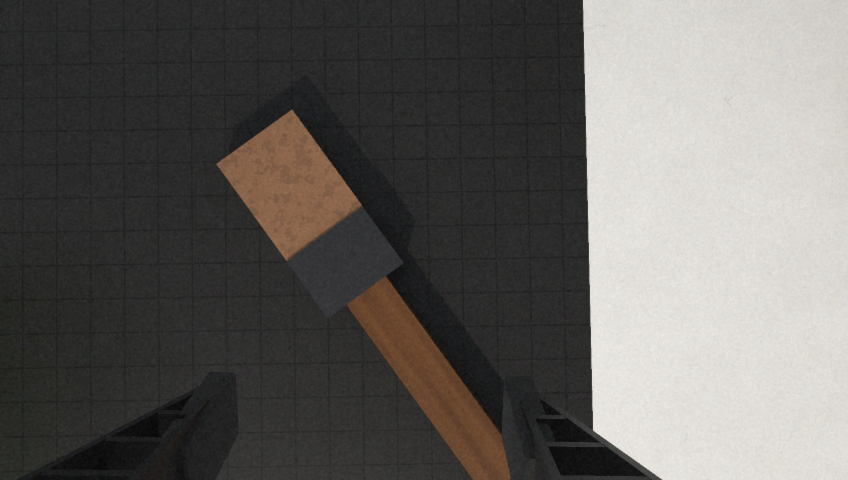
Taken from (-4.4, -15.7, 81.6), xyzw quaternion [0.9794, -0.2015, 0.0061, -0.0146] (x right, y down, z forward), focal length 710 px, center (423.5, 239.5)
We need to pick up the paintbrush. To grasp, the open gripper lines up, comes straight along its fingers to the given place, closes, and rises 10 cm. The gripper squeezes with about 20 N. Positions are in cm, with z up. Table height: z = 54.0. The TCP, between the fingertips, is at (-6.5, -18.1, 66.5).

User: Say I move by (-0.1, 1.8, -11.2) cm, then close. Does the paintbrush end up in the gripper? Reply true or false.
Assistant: false

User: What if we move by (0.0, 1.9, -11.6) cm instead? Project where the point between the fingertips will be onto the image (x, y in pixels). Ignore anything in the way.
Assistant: (372, 297)

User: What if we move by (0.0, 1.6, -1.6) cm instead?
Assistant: (348, 328)

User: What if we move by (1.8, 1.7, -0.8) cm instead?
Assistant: (415, 296)

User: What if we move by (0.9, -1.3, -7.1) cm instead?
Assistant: (429, 384)
